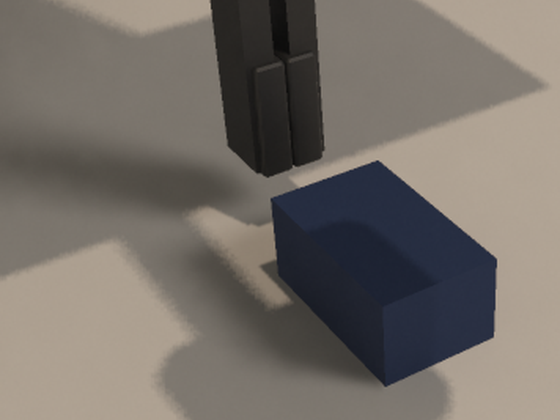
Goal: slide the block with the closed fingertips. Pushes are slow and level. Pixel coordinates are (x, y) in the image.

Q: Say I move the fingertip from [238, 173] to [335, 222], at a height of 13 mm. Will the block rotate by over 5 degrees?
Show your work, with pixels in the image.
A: In the image, it goes mostly right.
The center of mass is at [381, 267]. Projected to the push's height, it's at [380, 246].
The push's line passes through the center of mass.
Pushing right, through the center of mass, slides it with almost no turn.
Answer: No.
